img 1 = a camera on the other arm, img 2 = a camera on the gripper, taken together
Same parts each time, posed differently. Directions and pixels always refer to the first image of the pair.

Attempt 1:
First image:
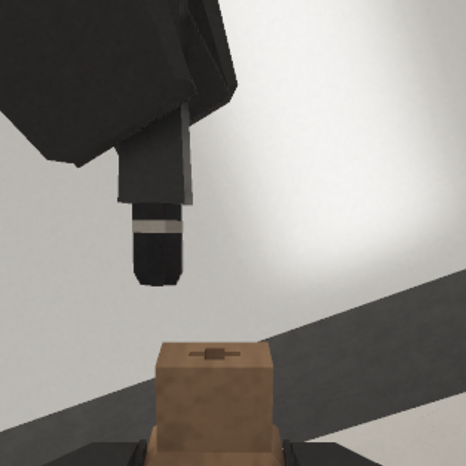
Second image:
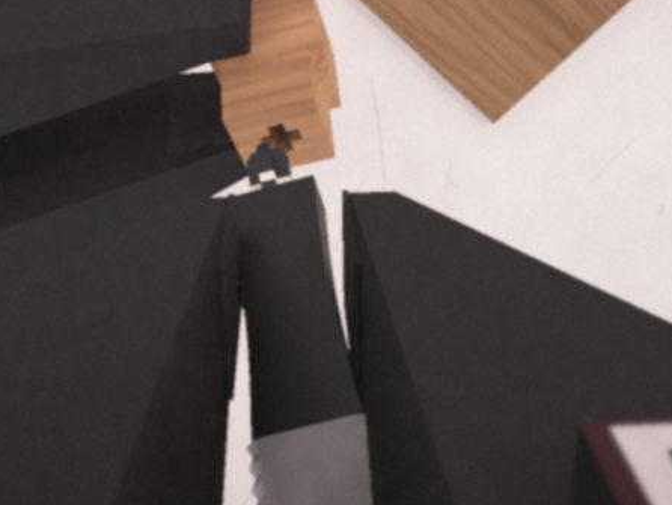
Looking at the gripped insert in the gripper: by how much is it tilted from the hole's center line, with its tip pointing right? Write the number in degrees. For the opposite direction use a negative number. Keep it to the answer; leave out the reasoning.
0
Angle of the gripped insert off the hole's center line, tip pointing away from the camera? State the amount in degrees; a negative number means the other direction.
-5
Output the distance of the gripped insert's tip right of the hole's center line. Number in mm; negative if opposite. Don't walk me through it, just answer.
-6
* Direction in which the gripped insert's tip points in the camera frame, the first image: [-0.01, 0.97, 0.25]

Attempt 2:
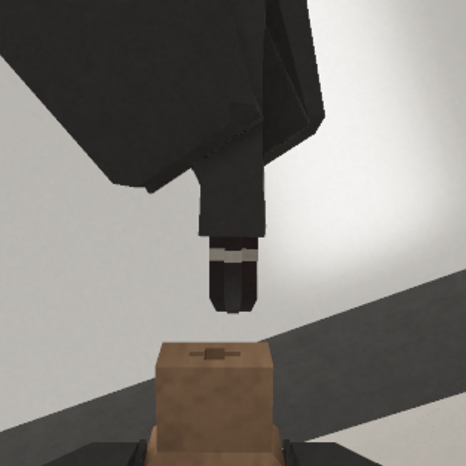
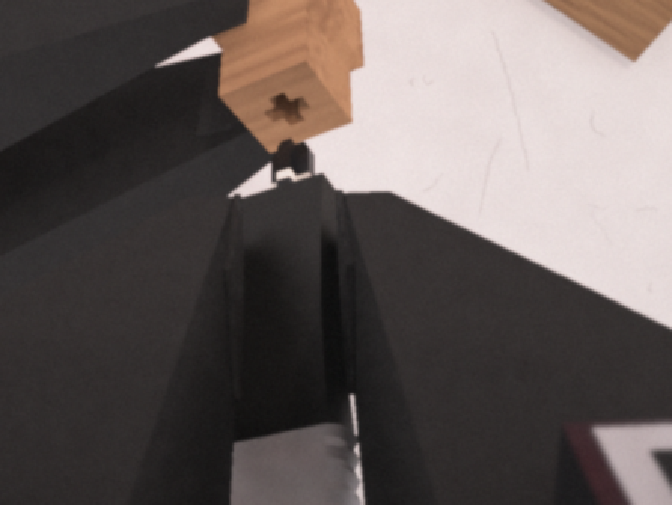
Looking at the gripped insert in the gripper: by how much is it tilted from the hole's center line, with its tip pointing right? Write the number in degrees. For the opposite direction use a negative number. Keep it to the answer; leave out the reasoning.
0
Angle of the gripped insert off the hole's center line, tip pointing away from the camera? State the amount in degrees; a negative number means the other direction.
0
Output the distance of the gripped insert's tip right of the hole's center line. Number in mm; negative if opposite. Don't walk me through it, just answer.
2
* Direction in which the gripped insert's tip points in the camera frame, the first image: [-0.01, 0.94, 0.33]

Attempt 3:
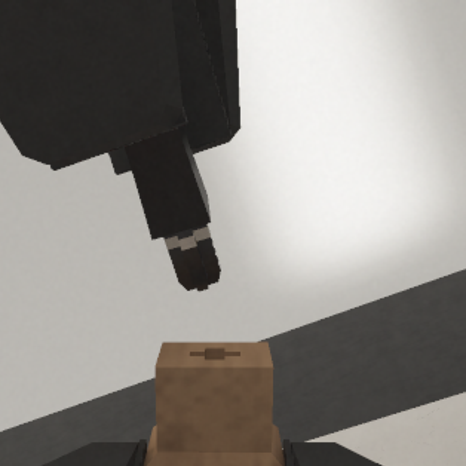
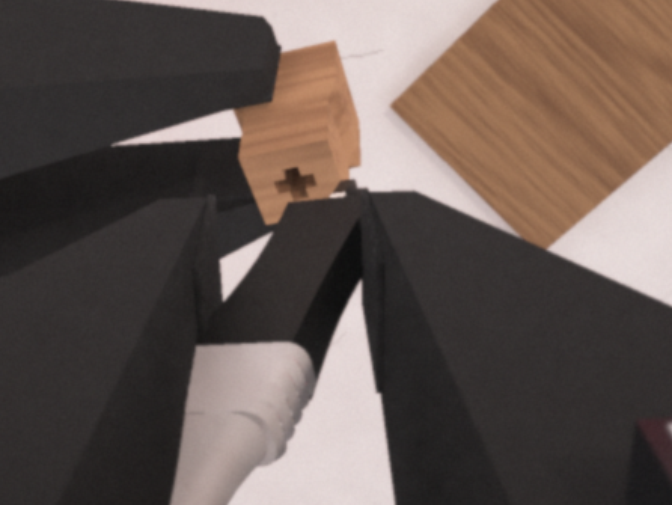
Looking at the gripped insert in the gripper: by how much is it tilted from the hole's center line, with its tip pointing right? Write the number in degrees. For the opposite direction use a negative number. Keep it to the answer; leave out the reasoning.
17
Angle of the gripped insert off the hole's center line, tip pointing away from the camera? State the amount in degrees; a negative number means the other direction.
12
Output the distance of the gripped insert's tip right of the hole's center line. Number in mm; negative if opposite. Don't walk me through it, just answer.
-1
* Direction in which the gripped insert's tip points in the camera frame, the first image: [0.27, 0.82, 0.51]
